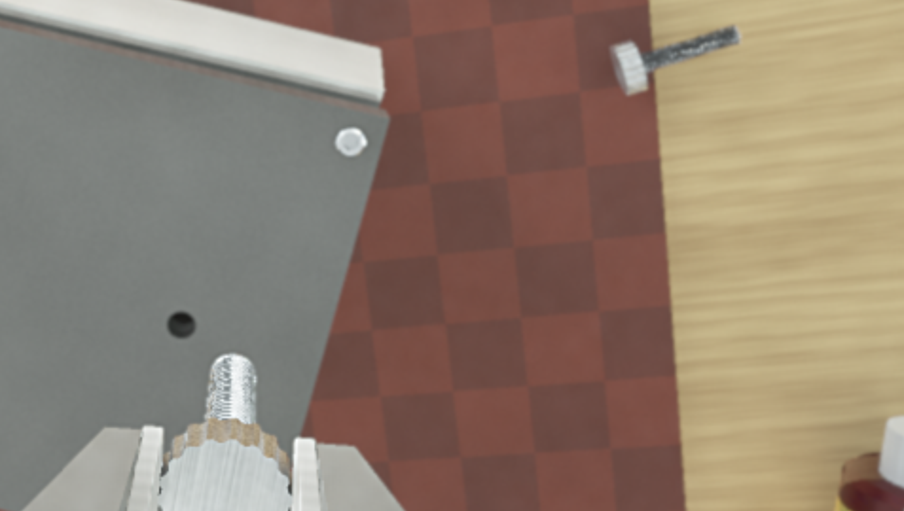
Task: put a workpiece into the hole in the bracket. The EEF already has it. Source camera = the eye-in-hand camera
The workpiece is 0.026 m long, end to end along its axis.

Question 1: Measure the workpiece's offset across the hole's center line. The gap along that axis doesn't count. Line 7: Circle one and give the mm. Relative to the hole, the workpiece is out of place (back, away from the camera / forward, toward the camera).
Forward, toward the camera, 27.1 mm
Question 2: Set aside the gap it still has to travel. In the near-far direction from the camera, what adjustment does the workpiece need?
Move it farther from the camera.
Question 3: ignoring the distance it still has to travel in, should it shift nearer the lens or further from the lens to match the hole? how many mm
further from the lens, 27.1 mm
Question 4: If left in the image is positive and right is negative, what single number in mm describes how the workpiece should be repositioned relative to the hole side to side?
+7.9 mm
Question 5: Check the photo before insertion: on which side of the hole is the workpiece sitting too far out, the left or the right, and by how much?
The right, 7.9 mm
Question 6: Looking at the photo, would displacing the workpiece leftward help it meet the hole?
Yes
